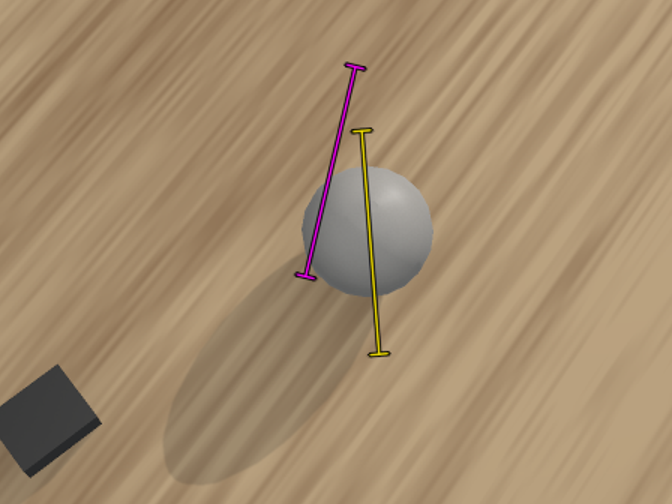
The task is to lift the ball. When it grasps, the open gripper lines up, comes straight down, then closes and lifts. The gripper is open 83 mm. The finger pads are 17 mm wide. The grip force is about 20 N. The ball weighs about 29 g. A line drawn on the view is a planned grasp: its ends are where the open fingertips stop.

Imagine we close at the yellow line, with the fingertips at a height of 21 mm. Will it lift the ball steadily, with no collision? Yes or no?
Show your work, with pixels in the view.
Open fingertips: [361, 130] and [379, 354]
Way in: clear.
The fingers overlap it by 24 mm from their tips.
Width at the pads: 45 mm
Once gripped, the pads press on it head-on.
Weight: about 29 g
Center of mass: [367, 231], 1 mm horizontally from the middle of where it's gripped
The pads can hold that.
Answer: Yes
